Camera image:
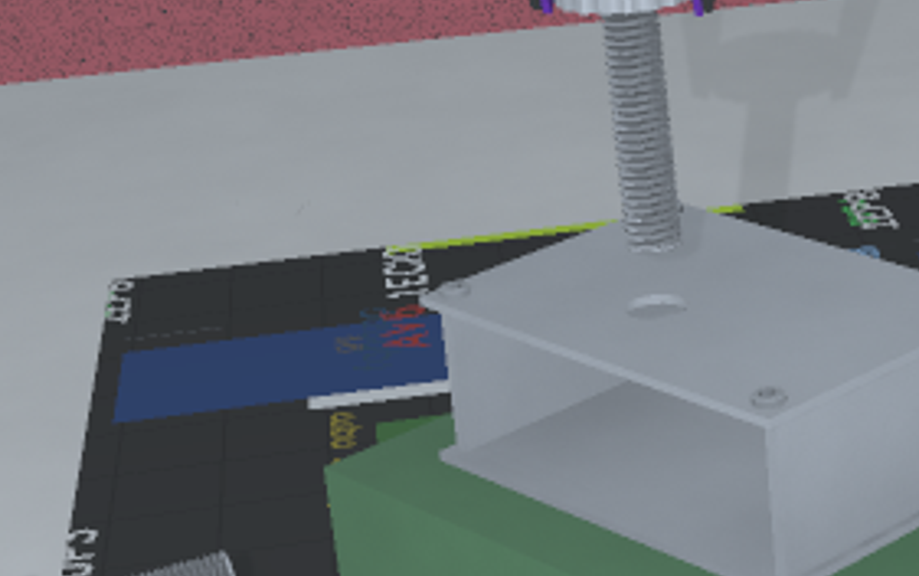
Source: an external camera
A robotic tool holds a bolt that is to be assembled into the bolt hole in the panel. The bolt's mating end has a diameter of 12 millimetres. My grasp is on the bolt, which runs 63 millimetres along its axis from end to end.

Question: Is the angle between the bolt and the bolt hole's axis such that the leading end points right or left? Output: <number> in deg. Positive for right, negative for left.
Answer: 1

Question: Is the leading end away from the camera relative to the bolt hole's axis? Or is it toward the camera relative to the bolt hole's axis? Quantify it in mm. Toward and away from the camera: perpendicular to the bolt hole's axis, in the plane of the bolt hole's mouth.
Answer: Away, 0.1 mm

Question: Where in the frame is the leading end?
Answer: [654, 244]

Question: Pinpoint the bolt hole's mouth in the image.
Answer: [655, 306]

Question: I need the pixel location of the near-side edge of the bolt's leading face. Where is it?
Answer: [655, 253]

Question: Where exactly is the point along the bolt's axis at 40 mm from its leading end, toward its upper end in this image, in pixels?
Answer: [634, 54]

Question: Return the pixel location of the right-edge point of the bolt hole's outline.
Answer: [687, 303]

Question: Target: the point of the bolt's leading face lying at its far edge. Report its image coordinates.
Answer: [653, 236]

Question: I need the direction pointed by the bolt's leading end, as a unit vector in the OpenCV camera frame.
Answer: [0.07, 0.93, 0.35]

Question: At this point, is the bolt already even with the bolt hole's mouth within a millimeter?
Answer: No

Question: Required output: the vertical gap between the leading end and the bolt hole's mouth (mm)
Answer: 13.5 mm

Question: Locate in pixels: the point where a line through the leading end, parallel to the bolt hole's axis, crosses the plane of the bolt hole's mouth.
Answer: [659, 306]
